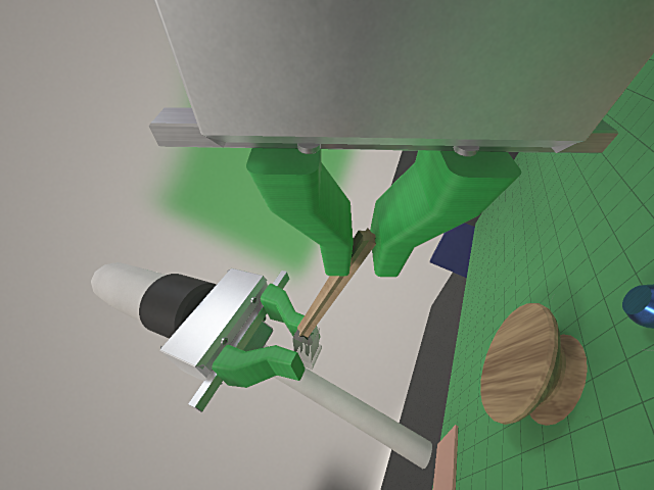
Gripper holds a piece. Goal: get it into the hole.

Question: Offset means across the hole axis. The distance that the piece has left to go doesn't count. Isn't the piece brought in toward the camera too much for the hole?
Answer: Yes
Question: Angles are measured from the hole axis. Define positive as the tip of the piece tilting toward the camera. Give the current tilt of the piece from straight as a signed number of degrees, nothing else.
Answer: -3
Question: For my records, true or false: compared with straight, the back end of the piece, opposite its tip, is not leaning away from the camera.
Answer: True
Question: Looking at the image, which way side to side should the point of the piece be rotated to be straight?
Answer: Right
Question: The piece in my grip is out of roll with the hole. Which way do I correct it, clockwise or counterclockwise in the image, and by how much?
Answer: Clockwise, by 23°.
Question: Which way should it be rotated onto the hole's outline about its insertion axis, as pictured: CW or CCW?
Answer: CW
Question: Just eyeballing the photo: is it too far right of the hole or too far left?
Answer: It's too far left.
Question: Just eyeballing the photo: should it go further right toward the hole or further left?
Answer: It should go further right.
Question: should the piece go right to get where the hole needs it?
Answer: yes
